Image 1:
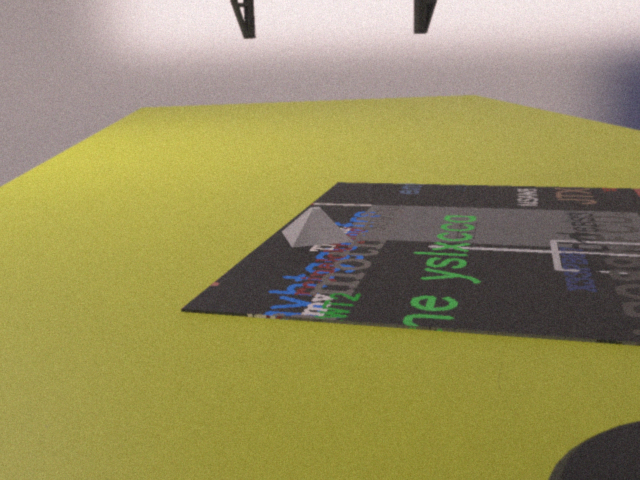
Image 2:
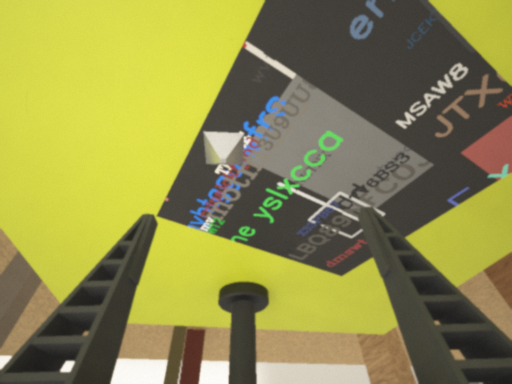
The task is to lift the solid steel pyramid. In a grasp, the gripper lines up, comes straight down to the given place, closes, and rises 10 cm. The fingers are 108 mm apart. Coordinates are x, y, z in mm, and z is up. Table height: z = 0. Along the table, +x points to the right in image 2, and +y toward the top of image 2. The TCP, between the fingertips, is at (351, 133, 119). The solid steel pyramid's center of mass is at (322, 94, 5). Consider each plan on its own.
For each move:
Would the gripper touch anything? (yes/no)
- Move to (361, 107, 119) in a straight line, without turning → no
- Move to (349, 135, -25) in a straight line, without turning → yes
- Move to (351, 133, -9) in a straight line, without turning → yes
